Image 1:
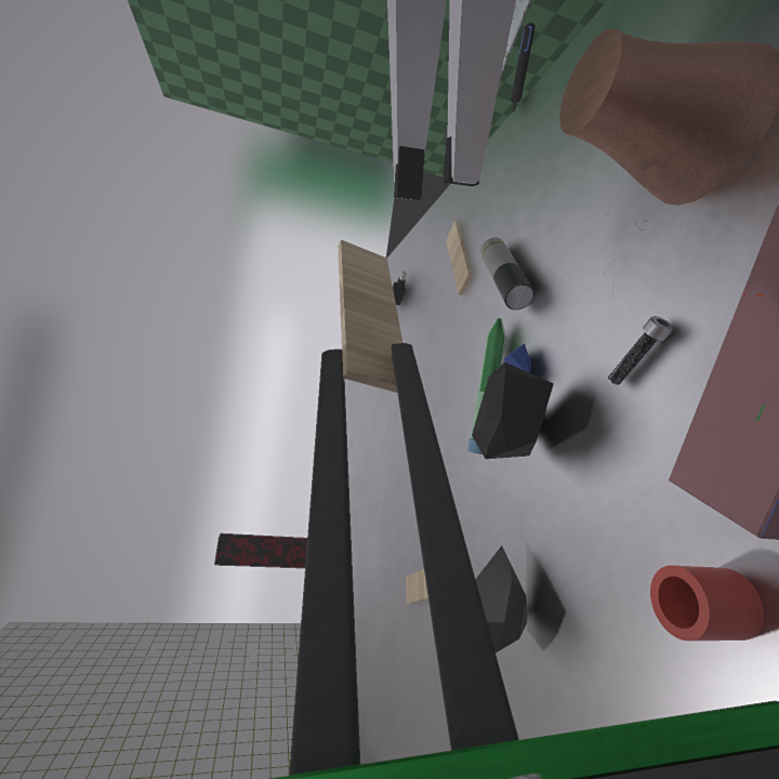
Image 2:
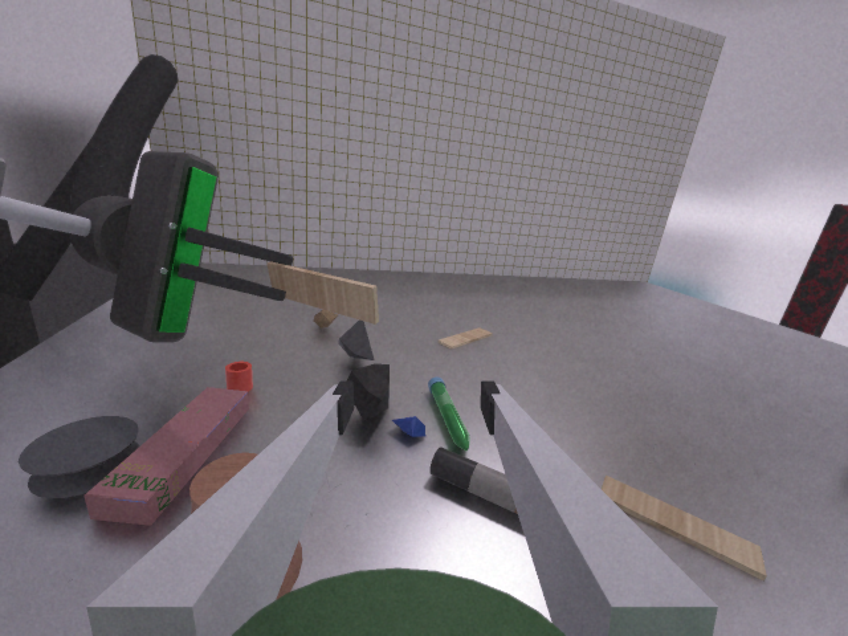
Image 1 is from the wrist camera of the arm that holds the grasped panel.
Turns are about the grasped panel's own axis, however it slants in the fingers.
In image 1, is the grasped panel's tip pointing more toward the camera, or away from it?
away
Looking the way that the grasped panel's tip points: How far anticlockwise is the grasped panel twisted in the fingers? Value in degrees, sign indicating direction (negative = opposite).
-28
